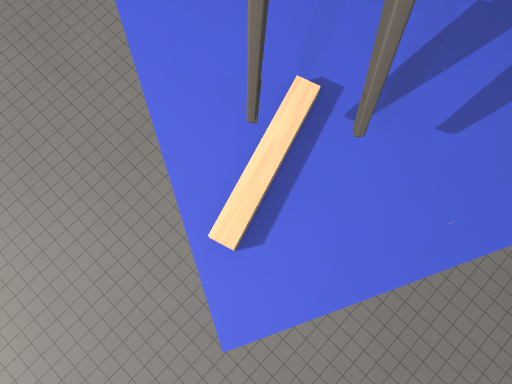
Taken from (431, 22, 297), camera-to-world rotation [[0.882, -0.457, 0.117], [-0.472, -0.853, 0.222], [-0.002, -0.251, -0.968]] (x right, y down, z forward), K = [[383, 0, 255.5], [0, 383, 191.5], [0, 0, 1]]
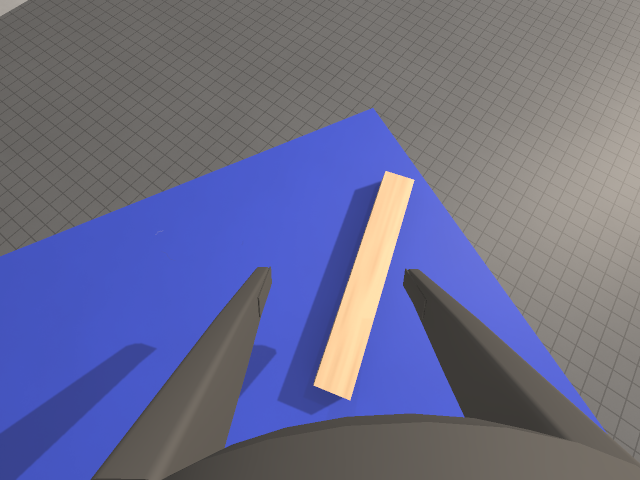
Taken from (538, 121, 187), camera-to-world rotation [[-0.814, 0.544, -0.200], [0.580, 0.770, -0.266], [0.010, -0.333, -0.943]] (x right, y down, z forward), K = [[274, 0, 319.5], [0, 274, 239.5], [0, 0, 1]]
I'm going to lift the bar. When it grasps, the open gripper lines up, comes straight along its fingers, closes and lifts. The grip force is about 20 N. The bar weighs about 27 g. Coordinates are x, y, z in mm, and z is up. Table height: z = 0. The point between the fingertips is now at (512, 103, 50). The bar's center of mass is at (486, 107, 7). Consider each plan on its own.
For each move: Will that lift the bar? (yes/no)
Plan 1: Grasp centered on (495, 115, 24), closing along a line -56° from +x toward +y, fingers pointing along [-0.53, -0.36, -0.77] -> no
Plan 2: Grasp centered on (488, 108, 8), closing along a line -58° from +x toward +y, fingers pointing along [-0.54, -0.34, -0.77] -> yes
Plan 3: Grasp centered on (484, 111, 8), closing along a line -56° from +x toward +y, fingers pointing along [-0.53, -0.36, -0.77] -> yes
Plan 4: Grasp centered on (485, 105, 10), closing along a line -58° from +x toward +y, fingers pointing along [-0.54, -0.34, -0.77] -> yes
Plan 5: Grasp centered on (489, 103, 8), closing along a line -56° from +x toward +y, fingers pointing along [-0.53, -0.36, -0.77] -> yes
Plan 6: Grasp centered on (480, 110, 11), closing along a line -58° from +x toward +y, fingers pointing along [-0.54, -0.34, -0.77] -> yes
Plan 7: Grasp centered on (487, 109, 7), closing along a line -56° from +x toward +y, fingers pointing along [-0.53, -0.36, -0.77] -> yes
